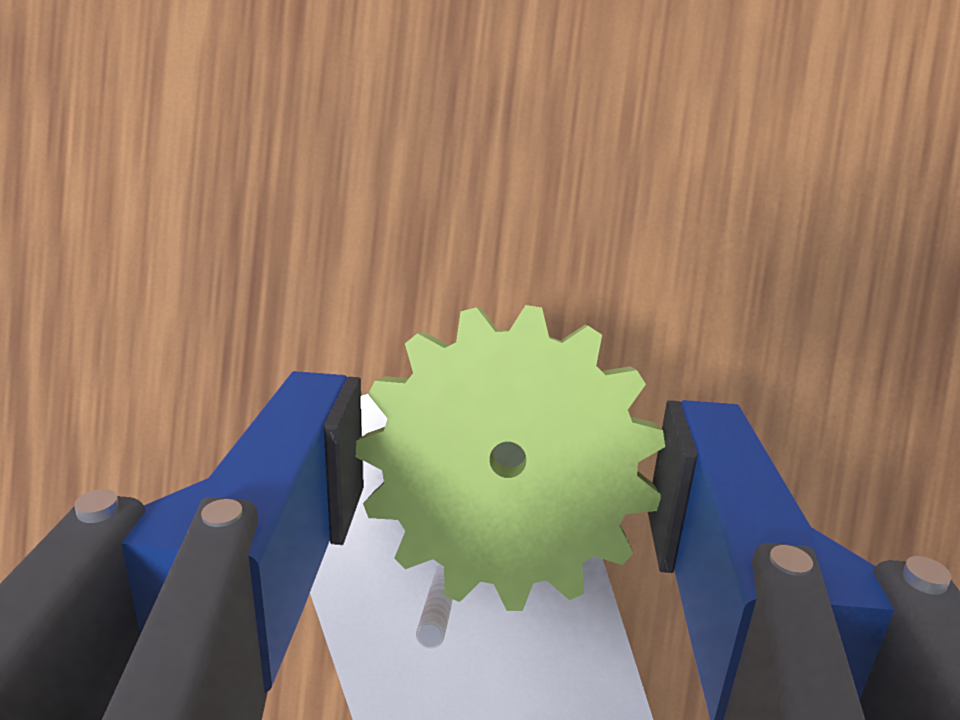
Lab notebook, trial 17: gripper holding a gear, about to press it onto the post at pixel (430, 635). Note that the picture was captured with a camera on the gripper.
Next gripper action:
Move the gear 7.3 mm left and 37.2 mm to the far side. Then slide it straight on.
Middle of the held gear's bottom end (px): [509, 450]
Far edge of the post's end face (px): [427, 646]
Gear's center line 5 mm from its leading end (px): [508, 455]
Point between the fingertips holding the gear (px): [508, 445]
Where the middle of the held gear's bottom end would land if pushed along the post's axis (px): [509, 447]
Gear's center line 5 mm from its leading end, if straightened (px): [509, 455]
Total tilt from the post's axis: 1.5°
